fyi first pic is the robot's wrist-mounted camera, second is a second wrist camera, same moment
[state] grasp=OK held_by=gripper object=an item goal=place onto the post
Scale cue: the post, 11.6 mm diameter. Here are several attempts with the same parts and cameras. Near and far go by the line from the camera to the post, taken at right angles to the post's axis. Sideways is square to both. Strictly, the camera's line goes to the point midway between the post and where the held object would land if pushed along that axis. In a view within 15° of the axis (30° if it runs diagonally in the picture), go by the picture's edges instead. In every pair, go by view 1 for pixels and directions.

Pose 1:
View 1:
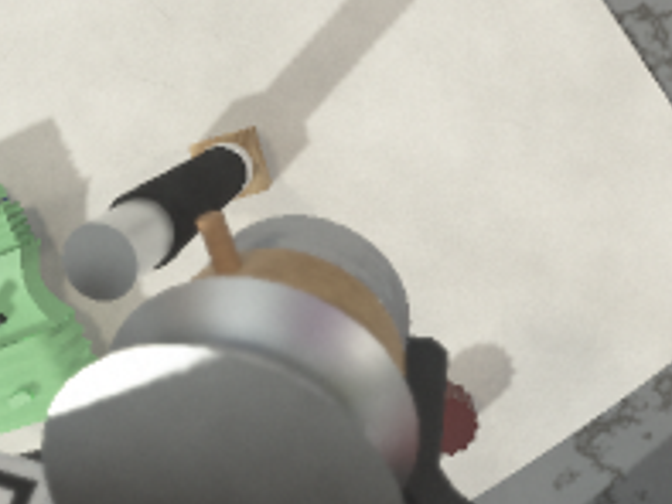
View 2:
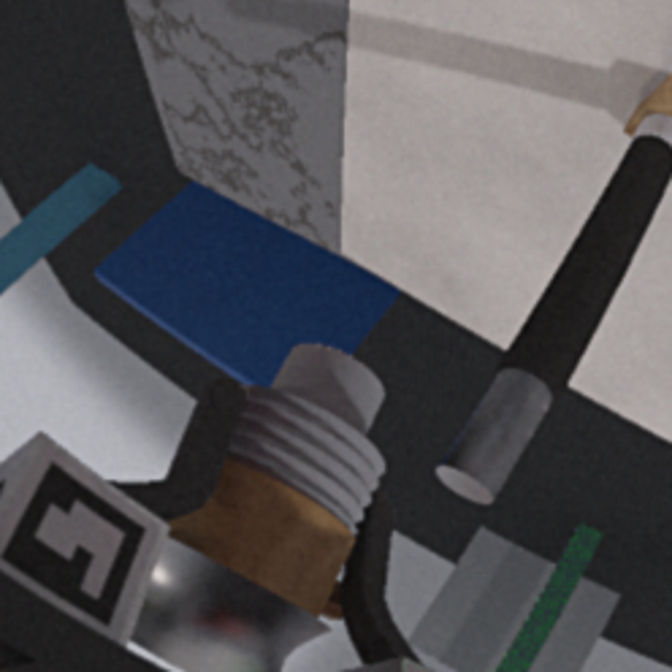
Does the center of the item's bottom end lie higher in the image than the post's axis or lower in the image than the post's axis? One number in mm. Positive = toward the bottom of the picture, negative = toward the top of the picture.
+0.4
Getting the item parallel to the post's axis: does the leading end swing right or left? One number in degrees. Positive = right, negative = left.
-7

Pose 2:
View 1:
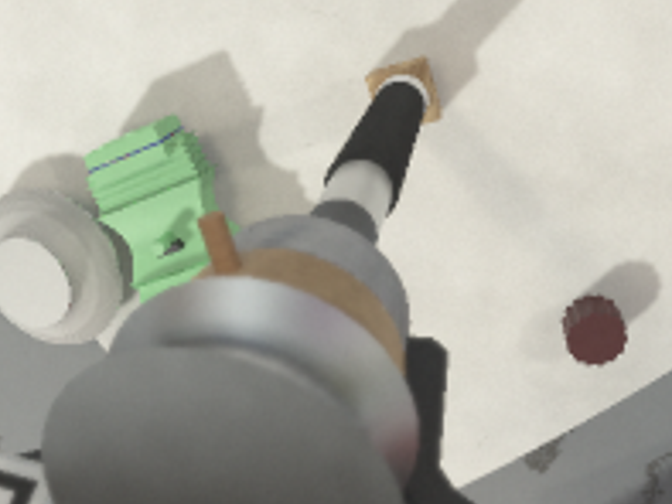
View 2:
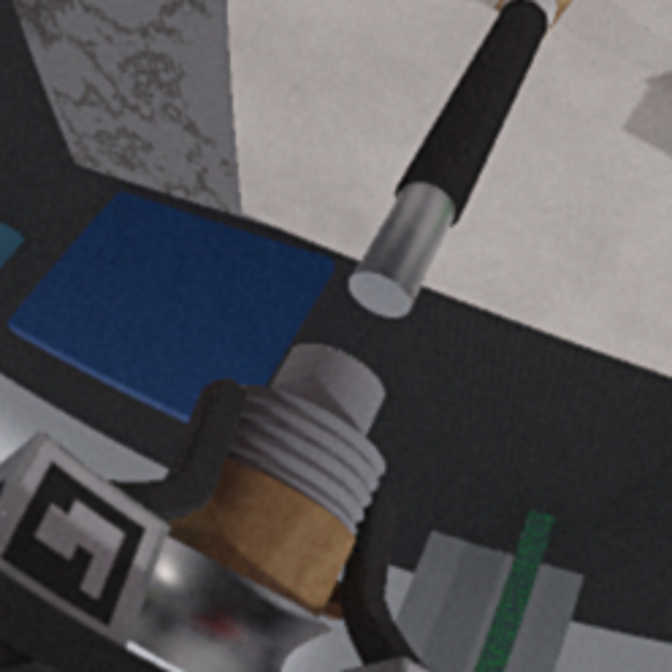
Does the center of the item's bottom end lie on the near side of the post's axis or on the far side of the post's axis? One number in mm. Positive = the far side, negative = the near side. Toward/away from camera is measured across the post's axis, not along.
0.0
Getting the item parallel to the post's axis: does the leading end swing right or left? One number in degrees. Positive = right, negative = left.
0

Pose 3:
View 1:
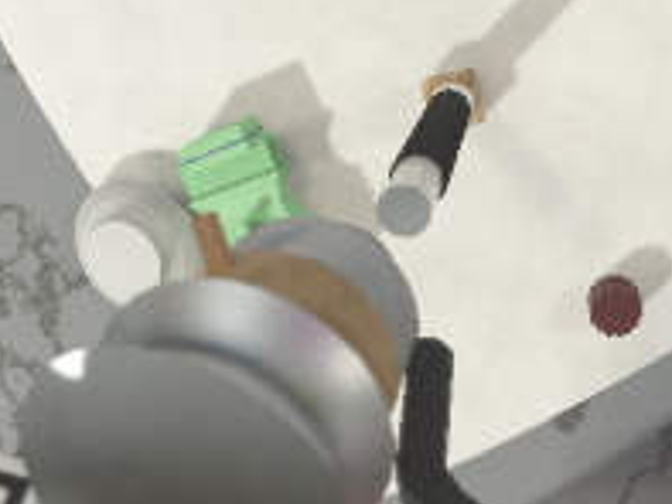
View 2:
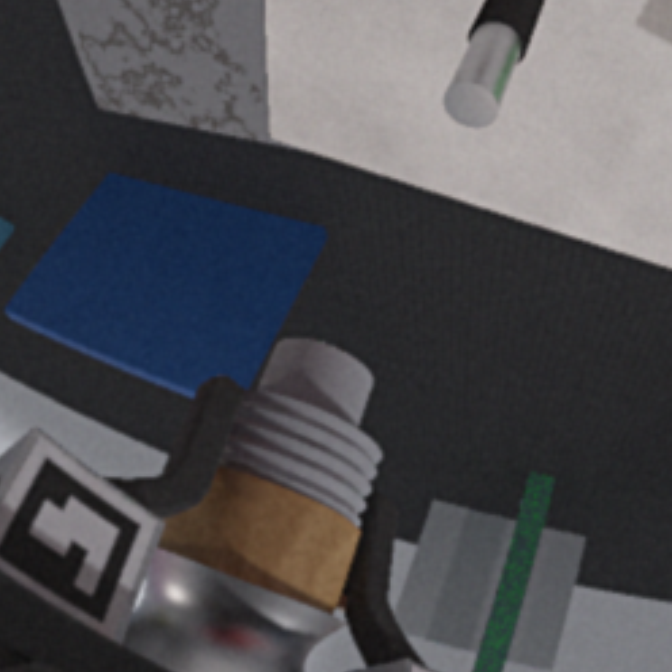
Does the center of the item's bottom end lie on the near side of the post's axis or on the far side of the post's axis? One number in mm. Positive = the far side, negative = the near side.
-9.9
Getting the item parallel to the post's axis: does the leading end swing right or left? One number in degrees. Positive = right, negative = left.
-3

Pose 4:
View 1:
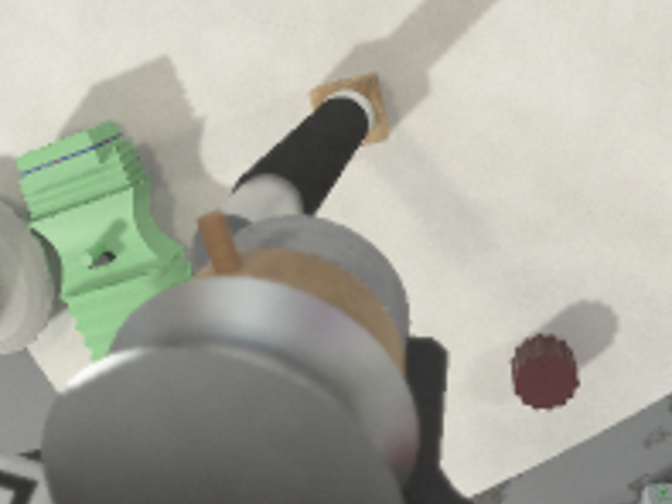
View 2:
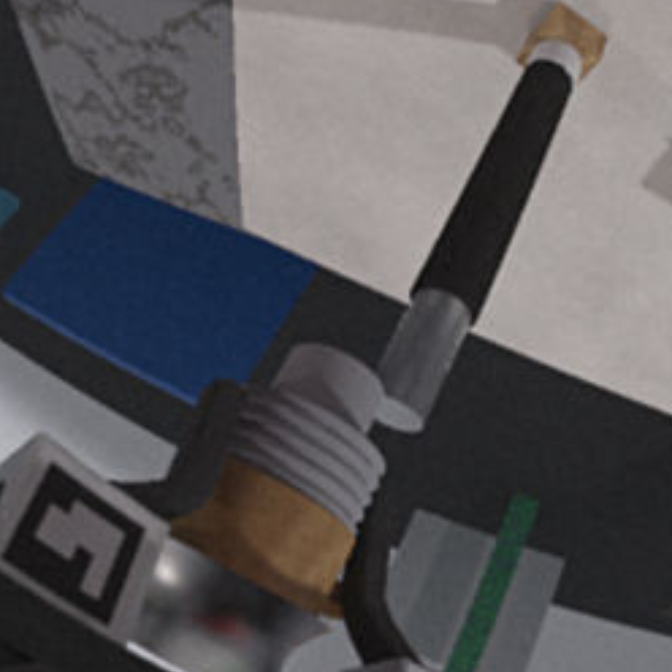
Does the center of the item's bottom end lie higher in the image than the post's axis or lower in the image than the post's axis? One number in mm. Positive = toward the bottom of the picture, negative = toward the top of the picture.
+2.3
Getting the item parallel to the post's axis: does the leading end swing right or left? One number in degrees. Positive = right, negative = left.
0

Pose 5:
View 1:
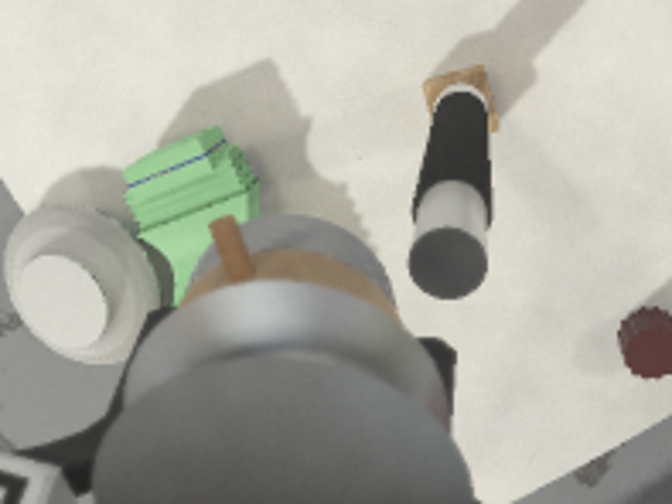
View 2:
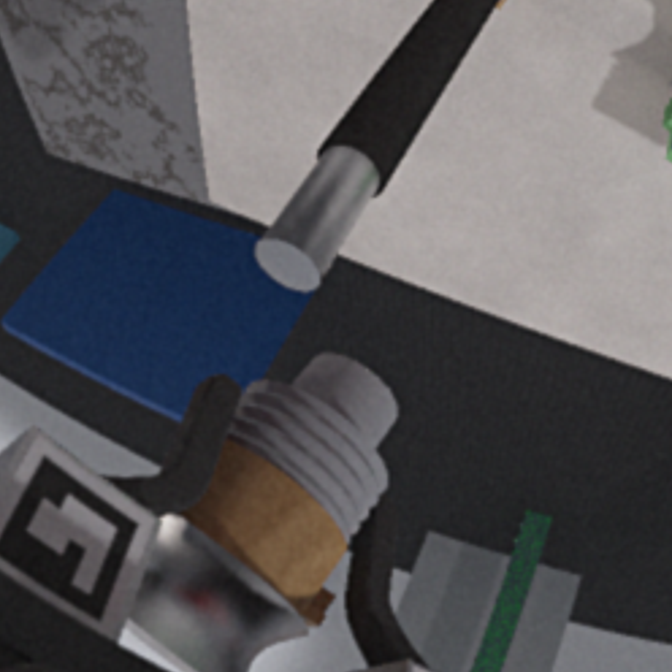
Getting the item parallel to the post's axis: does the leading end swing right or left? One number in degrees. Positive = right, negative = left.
+10

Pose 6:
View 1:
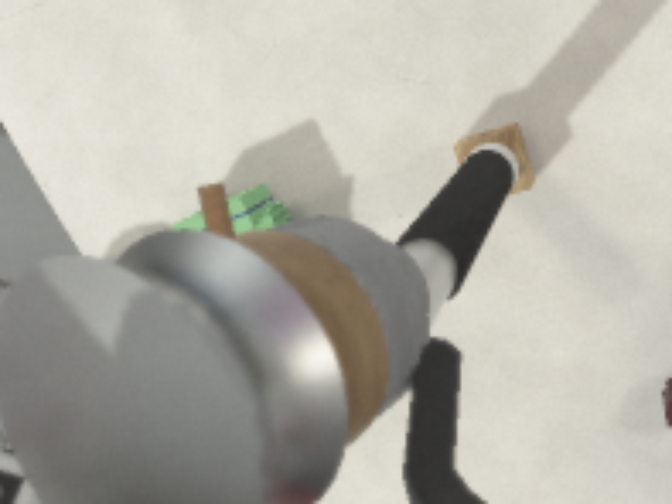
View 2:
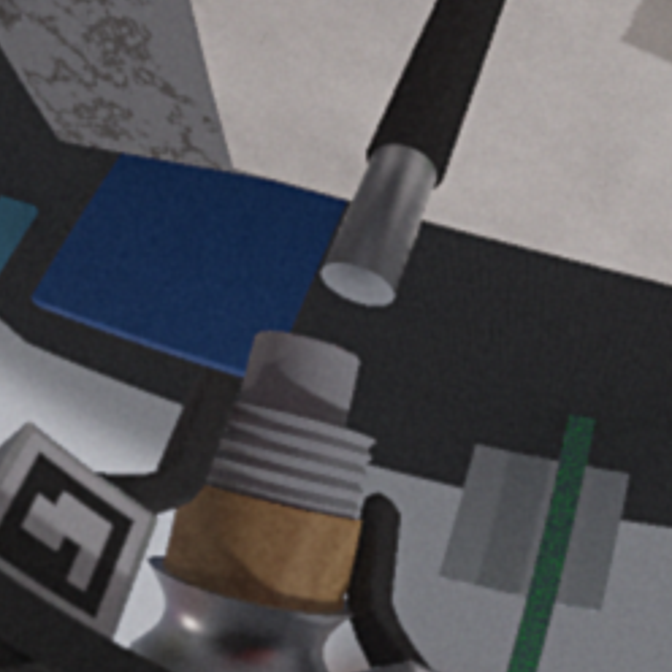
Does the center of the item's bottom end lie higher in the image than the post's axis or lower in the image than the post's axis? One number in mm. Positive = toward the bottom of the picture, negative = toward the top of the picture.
-7.8
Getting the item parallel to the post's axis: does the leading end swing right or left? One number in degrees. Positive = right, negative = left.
-11
